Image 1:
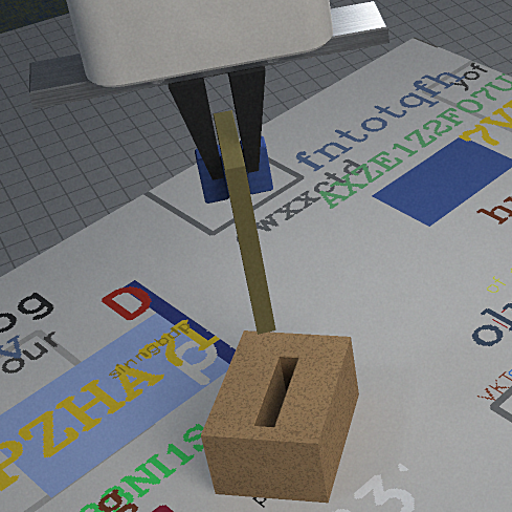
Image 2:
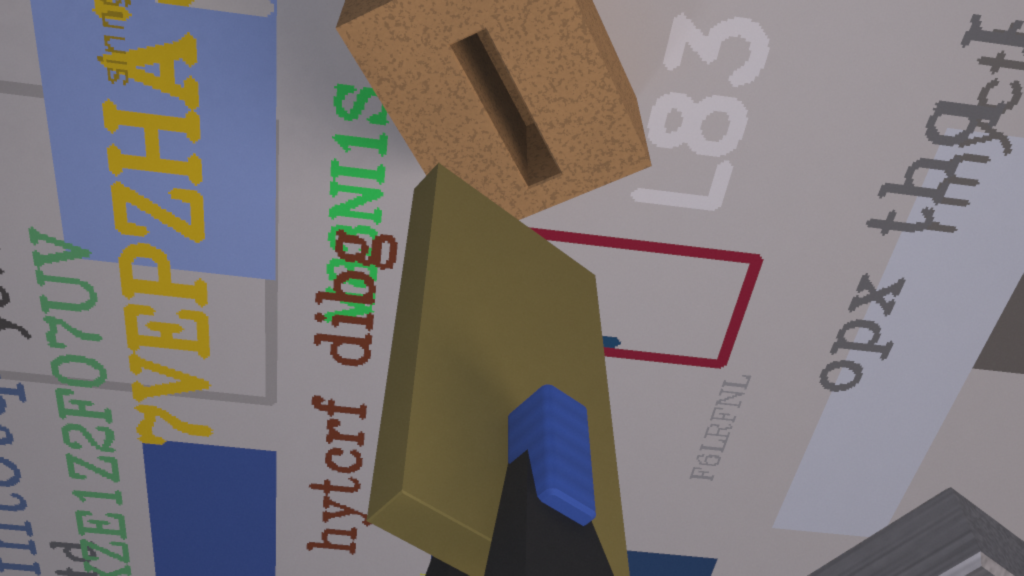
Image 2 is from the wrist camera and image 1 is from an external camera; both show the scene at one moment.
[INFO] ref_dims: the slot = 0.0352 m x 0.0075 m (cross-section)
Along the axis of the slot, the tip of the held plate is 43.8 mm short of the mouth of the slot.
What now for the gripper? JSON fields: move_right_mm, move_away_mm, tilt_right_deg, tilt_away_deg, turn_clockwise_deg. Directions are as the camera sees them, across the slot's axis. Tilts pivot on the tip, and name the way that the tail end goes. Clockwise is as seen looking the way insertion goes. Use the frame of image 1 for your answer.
{"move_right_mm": -0.2, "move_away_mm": -0.1, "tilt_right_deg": 0, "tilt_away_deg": 0, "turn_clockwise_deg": 24}
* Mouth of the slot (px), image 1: [276, 390]
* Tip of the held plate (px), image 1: [260, 301]
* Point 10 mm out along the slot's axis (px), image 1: [273, 370]
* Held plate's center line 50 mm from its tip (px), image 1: [237, 186]
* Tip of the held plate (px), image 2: [507, 232]
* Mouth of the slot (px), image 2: [507, 112]
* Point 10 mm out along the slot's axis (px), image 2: [507, 136]
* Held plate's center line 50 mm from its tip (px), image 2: [506, 450]
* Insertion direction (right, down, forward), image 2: [0.00, -0.59, 0.80]
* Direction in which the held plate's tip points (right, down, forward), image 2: [0.00, -0.59, 0.80]
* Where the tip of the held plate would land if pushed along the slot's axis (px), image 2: [507, 111]
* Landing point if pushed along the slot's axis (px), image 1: [277, 389]
